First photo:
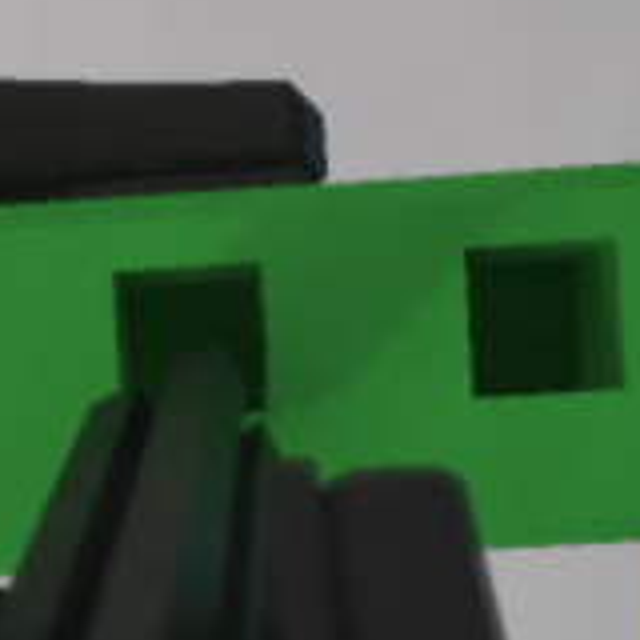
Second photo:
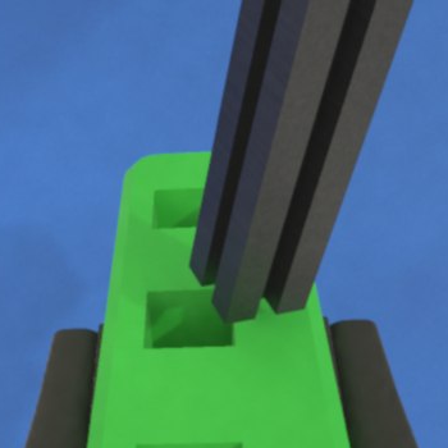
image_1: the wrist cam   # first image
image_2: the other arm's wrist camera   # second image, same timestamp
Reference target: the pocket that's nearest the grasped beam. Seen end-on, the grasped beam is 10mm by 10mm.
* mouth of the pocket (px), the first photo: (191, 341)
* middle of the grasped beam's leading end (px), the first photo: (188, 436)
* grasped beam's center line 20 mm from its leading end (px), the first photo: (173, 504)
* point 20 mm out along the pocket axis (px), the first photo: (188, 329)
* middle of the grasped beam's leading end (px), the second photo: (245, 287)
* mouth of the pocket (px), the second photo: (189, 317)
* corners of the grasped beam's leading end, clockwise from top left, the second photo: (188, 266), (263, 254), (304, 309), (225, 324)
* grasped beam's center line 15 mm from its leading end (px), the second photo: (276, 175)
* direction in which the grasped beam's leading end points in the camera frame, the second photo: [-0.13, 0.73, 0.67]
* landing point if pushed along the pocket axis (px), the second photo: (245, 318)
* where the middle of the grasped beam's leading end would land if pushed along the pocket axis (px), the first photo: (189, 435)
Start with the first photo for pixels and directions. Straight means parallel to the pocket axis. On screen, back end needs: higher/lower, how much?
Higher, 12°
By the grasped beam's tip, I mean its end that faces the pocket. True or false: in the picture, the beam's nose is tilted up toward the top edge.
True
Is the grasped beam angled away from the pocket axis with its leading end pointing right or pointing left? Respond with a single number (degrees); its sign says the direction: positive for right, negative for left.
2
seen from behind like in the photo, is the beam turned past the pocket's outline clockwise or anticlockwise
anticlockwise
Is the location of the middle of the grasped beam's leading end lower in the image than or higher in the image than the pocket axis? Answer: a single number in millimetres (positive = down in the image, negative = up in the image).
6.7
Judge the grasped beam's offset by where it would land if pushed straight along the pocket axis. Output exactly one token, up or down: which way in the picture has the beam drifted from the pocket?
down
